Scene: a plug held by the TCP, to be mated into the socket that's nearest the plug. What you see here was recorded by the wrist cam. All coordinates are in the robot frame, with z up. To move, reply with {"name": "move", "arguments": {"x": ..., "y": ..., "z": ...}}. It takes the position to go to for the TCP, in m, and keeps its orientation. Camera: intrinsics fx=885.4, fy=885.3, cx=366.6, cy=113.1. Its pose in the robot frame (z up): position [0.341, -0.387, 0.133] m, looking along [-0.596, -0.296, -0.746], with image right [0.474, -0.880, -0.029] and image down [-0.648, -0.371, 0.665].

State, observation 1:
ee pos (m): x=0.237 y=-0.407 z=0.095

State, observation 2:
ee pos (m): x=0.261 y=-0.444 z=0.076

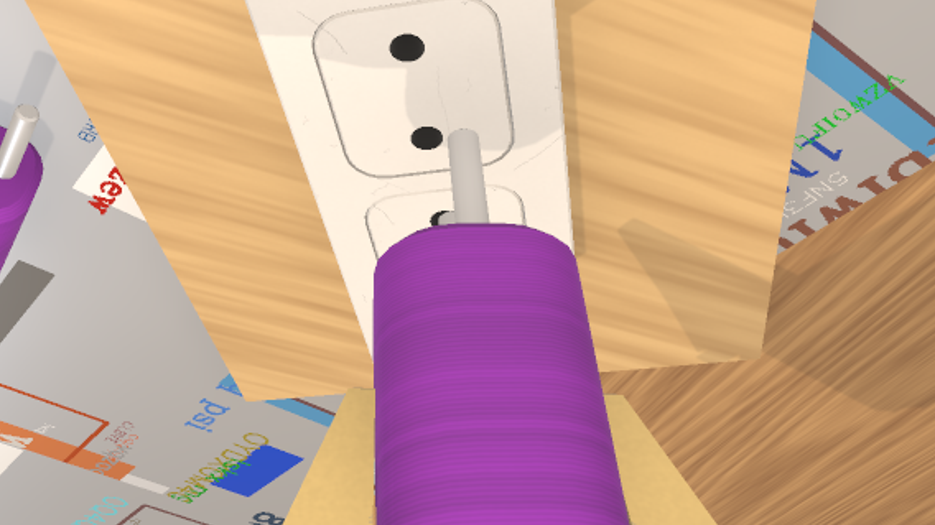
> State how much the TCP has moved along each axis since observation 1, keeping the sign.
x=0.024 y=-0.037 z=-0.019

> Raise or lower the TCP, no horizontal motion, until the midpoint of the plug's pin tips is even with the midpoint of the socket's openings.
{"name": "move", "arguments": {"x": 0.261, "y": -0.444, "z": 0.060}}

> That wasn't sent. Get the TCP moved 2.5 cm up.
{"name": "move", "arguments": {"x": 0.261, "y": -0.444, "z": 0.101}}
